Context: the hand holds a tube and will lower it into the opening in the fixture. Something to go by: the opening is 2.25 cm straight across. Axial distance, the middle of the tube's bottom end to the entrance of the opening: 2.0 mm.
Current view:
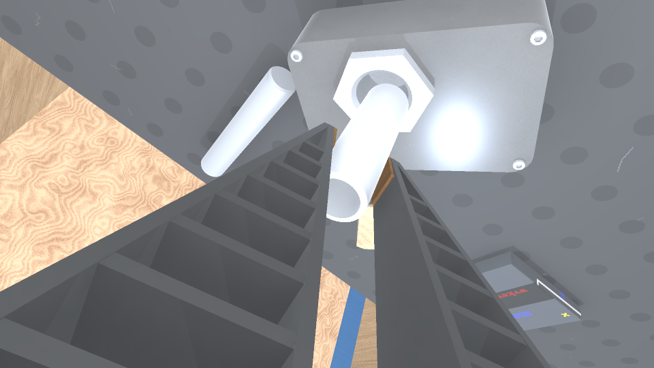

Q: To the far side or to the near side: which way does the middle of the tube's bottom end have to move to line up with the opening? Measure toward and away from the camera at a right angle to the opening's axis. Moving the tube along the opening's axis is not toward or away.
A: near side

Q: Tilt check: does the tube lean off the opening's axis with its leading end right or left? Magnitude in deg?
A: right, 6 deg

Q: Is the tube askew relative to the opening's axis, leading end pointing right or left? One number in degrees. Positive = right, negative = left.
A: 6

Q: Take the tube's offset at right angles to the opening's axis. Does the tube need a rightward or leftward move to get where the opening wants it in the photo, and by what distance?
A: Leftward, 3.1 mm

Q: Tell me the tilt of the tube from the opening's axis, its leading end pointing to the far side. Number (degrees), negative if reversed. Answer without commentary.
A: 10

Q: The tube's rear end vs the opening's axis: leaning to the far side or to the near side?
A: near side
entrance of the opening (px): (381, 97)
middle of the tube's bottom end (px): (386, 104)
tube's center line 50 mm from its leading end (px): (353, 166)
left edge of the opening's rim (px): (355, 90)
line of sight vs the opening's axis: 36 deg
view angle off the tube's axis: 27 deg
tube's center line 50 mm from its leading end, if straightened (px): (362, 189)
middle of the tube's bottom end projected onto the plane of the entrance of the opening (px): (387, 101)
